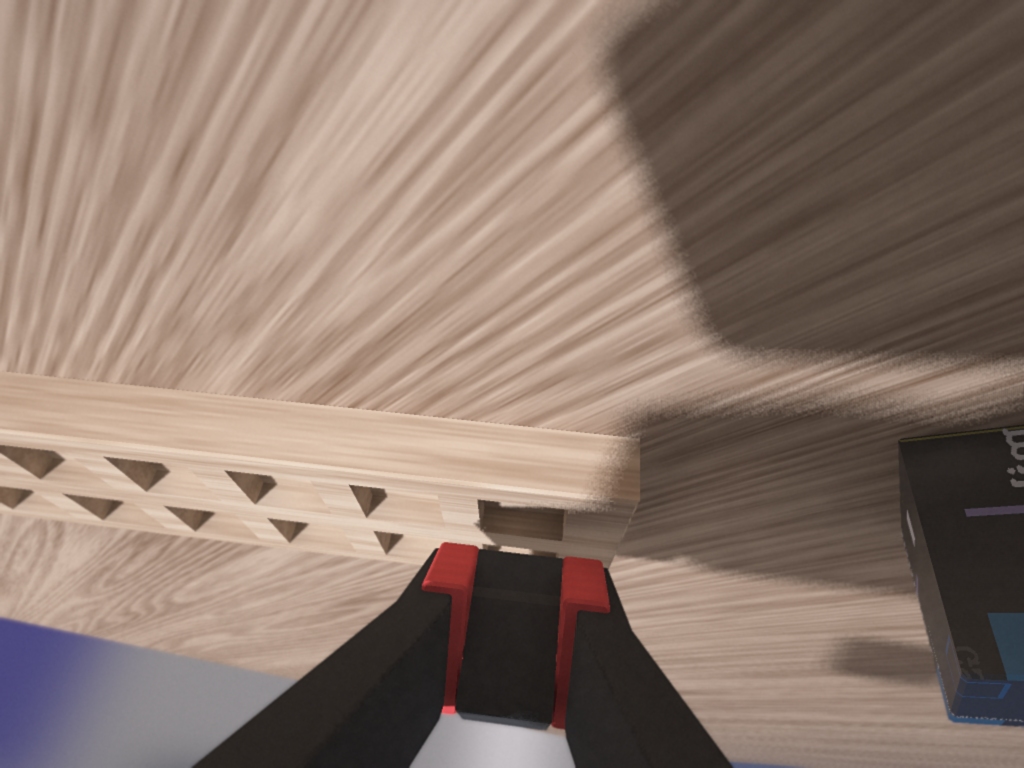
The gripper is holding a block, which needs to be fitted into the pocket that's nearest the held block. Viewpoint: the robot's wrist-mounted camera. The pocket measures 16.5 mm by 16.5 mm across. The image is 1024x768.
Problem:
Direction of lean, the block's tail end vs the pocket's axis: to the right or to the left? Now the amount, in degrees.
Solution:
0.2° right
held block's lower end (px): x=520, y=565
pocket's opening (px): x=521, y=521
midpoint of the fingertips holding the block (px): x=516, y=607
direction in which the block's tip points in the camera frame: [0.12, -0.83, 0.55]

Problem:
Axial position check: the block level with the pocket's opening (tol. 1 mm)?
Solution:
no
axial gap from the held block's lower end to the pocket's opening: 8.4 mm
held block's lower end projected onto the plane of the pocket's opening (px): x=525, y=522
